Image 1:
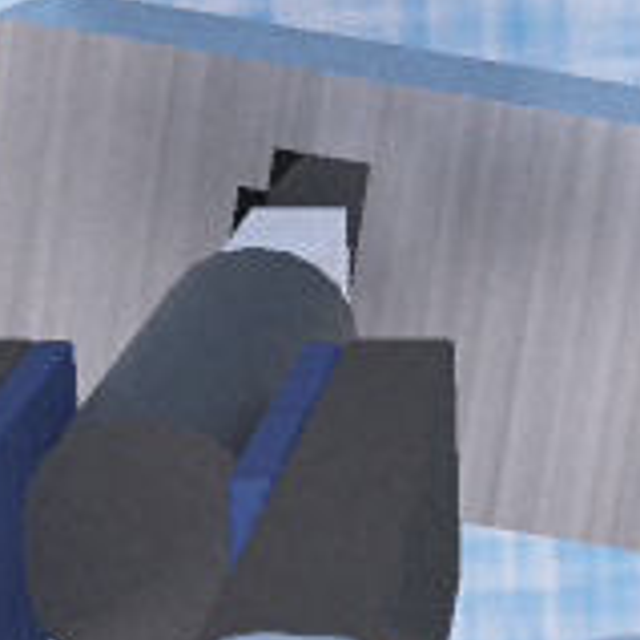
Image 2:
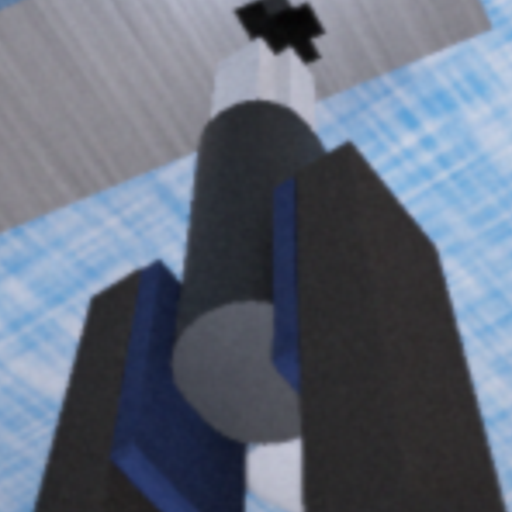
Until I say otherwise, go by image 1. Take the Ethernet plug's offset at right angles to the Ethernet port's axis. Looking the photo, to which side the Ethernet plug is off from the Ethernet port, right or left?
Right
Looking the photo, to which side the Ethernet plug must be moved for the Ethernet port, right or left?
Left
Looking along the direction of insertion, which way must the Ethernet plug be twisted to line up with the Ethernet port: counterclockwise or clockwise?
clockwise
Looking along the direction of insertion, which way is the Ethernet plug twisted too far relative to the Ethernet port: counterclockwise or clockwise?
counterclockwise
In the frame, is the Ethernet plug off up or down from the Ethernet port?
down
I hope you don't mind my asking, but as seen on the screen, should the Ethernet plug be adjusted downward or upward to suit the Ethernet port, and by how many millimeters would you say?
Upward, 1.5 mm
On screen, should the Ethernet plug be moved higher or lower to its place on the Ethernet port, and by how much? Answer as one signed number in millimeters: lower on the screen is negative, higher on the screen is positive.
+1.5 mm
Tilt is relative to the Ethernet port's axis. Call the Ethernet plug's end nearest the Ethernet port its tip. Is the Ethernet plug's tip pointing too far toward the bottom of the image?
No
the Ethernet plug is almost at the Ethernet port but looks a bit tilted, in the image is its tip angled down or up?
its tip is angled up.
